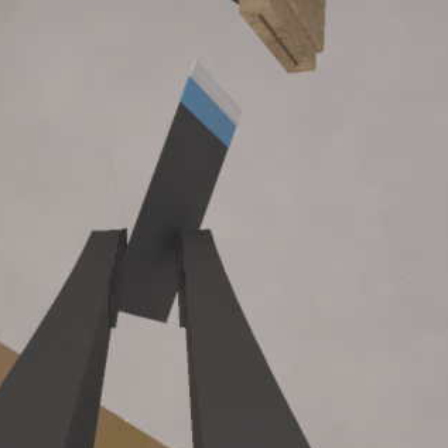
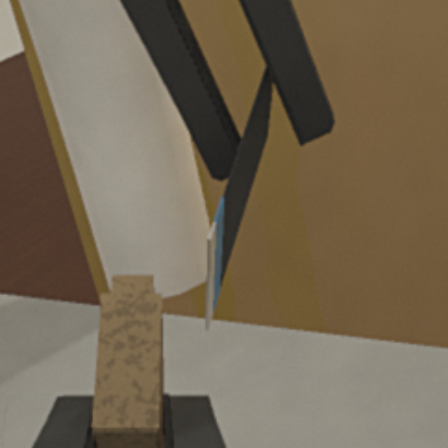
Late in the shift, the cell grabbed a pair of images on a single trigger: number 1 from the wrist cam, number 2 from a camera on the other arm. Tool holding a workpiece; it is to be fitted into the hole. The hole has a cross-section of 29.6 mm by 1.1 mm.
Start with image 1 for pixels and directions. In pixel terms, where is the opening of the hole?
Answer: (280, 44)

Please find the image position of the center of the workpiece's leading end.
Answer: (220, 87)

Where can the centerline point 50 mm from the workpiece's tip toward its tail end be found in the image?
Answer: (147, 289)

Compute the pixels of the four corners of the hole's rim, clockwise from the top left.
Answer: (257, 16), (261, 15), (300, 67), (296, 67)

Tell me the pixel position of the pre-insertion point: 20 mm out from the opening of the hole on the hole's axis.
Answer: (276, 127)

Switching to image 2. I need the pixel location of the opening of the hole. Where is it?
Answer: (137, 337)

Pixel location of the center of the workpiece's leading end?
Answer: (207, 288)

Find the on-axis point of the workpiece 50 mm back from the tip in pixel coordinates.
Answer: (265, 107)

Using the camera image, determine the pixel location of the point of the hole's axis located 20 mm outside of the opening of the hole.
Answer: (140, 258)

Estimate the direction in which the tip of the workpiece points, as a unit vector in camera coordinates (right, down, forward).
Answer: [-0.29, 0.84, -0.46]

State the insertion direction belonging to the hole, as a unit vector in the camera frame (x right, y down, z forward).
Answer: [-0.03, 0.83, -0.56]

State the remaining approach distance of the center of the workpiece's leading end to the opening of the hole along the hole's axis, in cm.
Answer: 1.0 cm

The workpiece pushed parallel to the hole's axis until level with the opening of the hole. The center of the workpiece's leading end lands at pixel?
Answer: (208, 329)

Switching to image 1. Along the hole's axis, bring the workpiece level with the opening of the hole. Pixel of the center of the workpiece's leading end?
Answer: (222, 47)

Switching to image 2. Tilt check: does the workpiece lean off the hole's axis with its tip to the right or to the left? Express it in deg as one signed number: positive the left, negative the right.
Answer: 15

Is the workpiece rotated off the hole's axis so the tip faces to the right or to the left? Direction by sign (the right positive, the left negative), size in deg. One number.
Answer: -15

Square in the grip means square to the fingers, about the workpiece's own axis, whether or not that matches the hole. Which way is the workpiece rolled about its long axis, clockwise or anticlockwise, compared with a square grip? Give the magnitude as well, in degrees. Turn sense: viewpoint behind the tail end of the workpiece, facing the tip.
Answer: Anticlockwise, 28°

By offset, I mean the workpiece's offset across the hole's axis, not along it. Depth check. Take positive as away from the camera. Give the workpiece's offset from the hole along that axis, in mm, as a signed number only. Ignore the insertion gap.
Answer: -3

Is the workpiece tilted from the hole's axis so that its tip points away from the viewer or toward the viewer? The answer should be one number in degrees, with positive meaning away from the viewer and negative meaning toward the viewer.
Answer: 5

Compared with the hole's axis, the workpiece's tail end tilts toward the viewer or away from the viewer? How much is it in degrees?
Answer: Toward, 5°

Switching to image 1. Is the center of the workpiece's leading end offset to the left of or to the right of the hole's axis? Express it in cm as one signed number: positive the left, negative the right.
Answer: 1.3

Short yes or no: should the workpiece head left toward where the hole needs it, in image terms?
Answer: No
